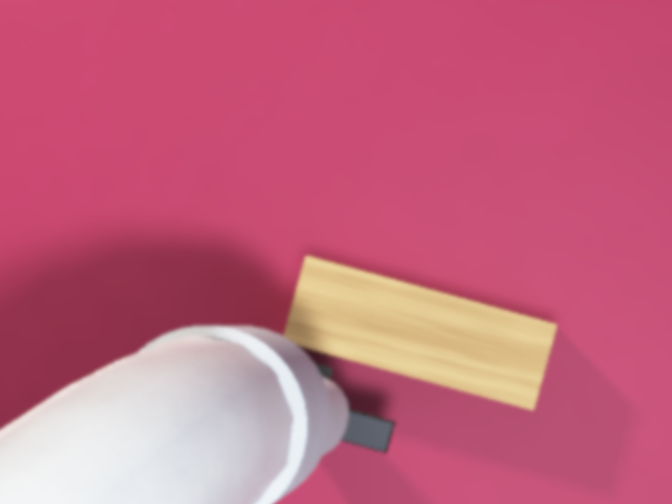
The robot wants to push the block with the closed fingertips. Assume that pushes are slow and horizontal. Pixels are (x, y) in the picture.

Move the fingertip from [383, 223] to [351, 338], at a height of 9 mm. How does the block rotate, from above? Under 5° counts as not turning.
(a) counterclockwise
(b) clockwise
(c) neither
a
